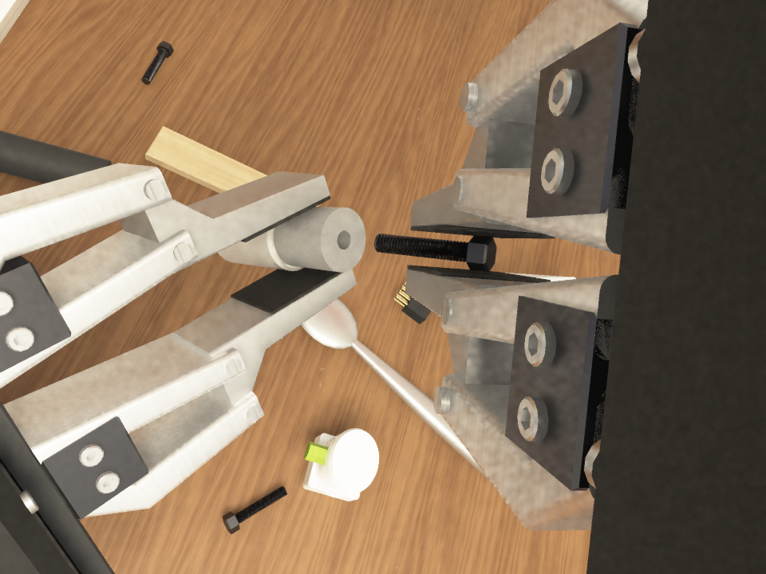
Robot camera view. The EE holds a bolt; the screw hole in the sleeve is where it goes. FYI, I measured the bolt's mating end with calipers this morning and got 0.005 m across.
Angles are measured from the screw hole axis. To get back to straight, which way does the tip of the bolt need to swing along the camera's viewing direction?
Away from the camera
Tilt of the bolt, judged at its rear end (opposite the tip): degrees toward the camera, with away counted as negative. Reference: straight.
-12°
